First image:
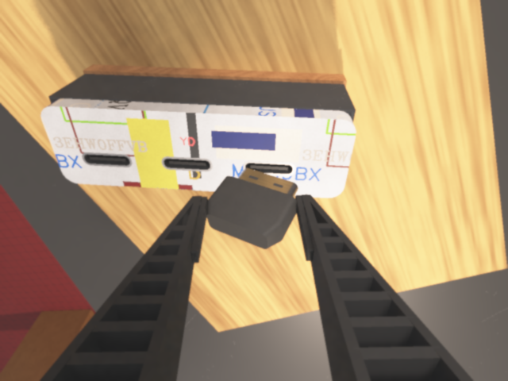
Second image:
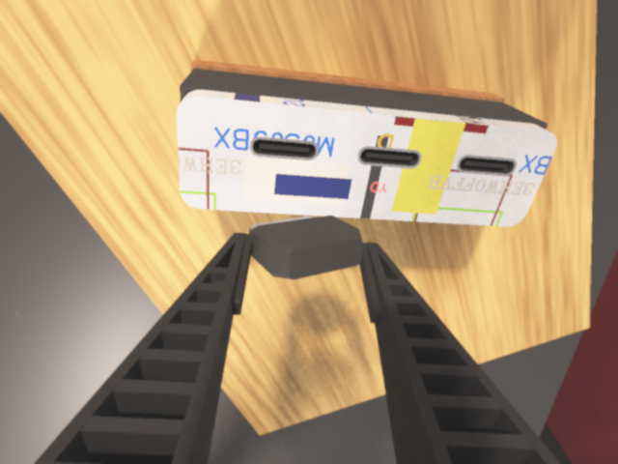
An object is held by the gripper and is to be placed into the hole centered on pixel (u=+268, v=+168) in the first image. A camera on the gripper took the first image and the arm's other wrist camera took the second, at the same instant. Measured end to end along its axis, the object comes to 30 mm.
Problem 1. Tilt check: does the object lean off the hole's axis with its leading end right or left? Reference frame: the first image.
Right
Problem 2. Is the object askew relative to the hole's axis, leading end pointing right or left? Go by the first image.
Right
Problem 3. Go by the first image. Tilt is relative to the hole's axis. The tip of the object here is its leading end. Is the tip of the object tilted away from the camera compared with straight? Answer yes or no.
no
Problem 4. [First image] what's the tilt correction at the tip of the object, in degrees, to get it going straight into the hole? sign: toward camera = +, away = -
-13°
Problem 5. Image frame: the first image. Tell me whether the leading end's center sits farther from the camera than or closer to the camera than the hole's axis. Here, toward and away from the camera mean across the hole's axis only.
Closer
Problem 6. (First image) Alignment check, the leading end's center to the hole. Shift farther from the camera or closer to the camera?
Farther
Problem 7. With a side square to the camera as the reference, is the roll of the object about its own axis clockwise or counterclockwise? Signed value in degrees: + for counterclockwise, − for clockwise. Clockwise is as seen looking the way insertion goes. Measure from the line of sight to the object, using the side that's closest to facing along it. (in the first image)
+24
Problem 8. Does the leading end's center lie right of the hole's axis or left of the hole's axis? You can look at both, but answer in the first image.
Right
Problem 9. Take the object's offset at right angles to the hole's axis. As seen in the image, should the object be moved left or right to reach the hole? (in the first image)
Left
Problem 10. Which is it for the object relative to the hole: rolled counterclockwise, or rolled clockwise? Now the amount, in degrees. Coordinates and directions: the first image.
Counterclockwise, 1 deg
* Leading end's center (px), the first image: [270, 179]
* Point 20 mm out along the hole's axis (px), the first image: [267, 189]
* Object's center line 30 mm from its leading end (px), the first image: [236, 231]
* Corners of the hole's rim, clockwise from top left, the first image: [245, 162], [293, 164], [292, 174], [245, 172]
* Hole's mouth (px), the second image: [284, 148]
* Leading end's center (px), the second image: [282, 227]
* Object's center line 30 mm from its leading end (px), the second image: [327, 257]
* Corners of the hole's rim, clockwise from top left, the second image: [253, 138], [316, 144], [314, 158], [252, 153]
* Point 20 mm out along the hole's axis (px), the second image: [287, 167]
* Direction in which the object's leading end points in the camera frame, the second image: [-0.50, -0.31, 0.81]
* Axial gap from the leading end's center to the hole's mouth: 36 mm
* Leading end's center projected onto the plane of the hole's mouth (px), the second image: [278, 185]
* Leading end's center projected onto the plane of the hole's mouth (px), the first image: [272, 141]
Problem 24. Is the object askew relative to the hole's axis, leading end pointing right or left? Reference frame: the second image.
Left
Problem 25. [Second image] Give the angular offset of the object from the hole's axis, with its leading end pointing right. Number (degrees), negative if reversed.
-25
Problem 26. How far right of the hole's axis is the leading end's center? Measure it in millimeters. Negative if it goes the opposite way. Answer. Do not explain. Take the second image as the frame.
-4
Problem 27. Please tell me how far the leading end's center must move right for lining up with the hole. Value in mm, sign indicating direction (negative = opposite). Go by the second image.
+4
